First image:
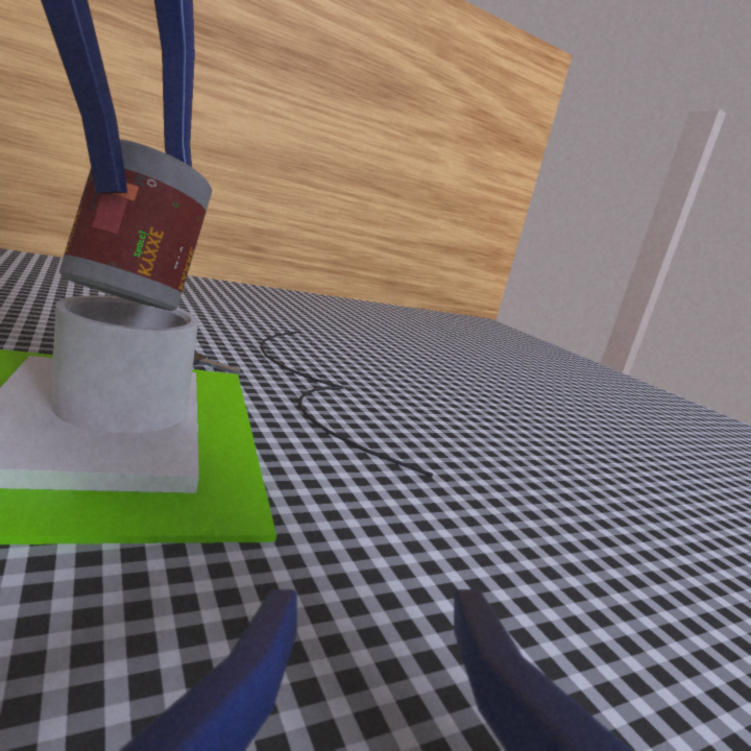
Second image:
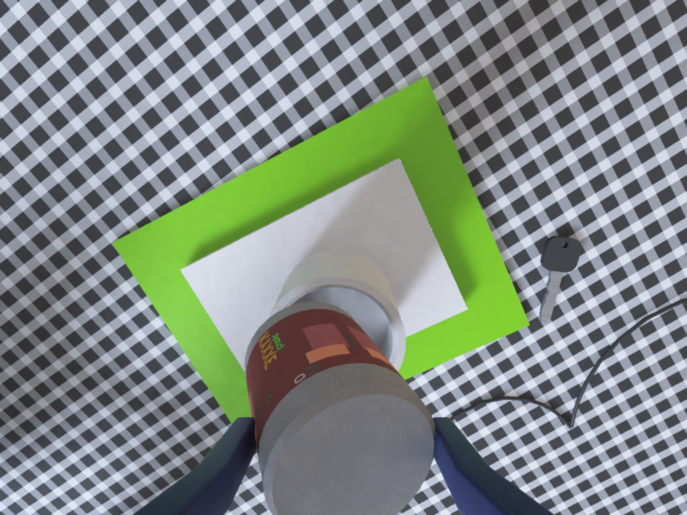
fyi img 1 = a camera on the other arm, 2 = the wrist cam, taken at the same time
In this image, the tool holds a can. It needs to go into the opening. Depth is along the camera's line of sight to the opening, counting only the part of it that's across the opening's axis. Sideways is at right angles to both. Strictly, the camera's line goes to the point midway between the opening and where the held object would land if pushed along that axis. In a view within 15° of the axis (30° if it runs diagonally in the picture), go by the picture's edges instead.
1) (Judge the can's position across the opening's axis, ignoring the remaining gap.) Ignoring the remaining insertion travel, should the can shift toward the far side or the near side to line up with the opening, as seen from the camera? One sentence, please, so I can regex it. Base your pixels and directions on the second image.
It should shift toward the near side.

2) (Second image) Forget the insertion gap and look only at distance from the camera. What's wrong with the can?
Too far from the camera.

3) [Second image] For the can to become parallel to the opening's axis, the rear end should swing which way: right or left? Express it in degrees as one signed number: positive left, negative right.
+18

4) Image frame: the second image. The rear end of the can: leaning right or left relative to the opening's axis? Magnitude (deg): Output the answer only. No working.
right, 18 deg
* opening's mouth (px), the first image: [131, 311]
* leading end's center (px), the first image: [119, 295]
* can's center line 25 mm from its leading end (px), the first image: [134, 245]
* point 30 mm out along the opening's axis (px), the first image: [136, 251]
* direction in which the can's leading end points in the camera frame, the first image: [-0.27, 0.96, -0.04]
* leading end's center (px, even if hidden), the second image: [306, 356]
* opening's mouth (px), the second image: [334, 344]
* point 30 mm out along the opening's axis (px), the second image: [333, 381]
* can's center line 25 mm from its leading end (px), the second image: [321, 389]
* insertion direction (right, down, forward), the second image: [0.00, -0.25, 0.97]
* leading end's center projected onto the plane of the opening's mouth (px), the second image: [308, 345]
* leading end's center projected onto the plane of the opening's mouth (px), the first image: [117, 315]

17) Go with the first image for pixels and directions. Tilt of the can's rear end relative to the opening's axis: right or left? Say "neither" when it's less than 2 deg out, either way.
right
